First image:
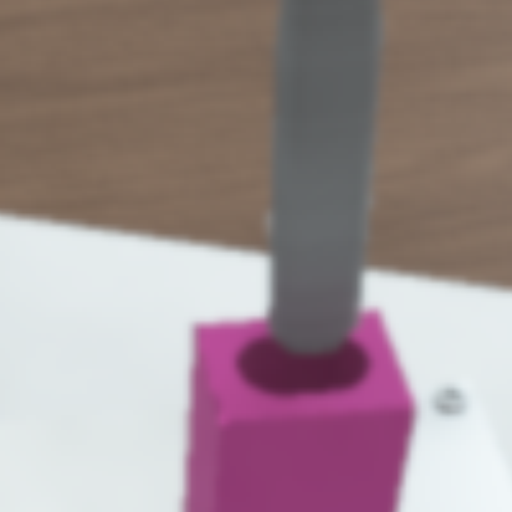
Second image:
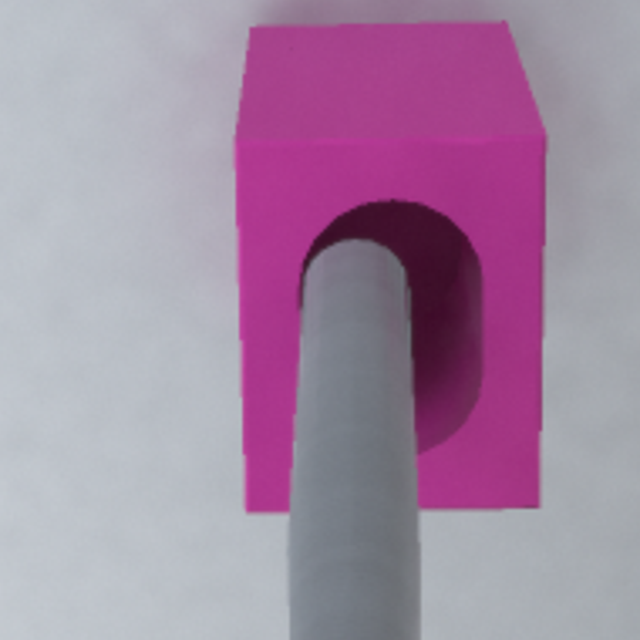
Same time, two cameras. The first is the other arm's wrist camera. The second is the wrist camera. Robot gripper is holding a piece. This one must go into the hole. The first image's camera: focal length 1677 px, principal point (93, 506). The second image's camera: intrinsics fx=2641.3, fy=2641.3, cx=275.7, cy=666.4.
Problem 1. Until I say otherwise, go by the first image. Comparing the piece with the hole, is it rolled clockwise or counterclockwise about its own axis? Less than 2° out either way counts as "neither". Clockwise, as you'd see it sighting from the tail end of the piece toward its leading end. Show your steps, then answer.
Across its leading end, its midline runs from (285, 346) to (339, 339)
Matched to the hole, that would run from (285, 346) to (339, 339)
So it's rolled about 0°
=> neither
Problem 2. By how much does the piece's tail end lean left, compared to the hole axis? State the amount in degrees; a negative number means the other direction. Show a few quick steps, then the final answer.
Leading end at (312, 342)
50 mm back along its center line: (328, 43)
If it were straight, that would be at (350, 44)
The difference has a component of 21.9 px left
At about 7.87 px/mm, that's 21.9 / 7.87 = 2.8 mm
Its tail end leans asin(2.8 / 50) = 3° that way, so its leading end points right
=> 3
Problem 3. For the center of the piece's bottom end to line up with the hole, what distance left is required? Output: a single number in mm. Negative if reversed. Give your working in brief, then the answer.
Leading end at (312, 342), hole at (303, 362)
Gap along the axis ≈ 1.5 mm
Pushed straight in, it lands at (311, 350)
Its miss has a component of 7.1 px right
Scale that way ≈ 6.74 px/mm
Offset = 7.1 / 6.74 = 1.1 mm
=> 1.1
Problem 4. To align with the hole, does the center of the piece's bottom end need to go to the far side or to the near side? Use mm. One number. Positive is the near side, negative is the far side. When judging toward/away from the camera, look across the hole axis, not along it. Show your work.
The first image: leading end at (312, 342), hole at (303, 362)
The second image: leading end at (356, 313), hole at (391, 331)
Let g be the gap along the axis, d the offset away from the first image's camera, and s the offset to the right in the first image
s ≈ 1.1 mm
In the first image it looks 3.1 mm out along the axis: 0.75 g + 0.66 d = 3.1
In the second image it looks -2.5 mm across the axis (right is positive): -0.93 d + 0.36 s = -2.5
Solving: g = 1.4 mm, d = 3.1 mm
=> 3.1
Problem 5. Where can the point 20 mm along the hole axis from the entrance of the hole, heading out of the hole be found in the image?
(316, 255)
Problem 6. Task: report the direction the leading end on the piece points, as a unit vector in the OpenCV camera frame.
[0.05, 0.70, 0.72]
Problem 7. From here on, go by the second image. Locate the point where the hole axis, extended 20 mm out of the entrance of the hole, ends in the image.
(398, 415)
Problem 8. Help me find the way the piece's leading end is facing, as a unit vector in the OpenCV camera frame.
[0.03, -0.45, 0.89]
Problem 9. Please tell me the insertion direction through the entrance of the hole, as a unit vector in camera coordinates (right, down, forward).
[0.02, -0.40, 0.91]
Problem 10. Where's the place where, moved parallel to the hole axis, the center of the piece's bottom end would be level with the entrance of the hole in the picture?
(356, 307)
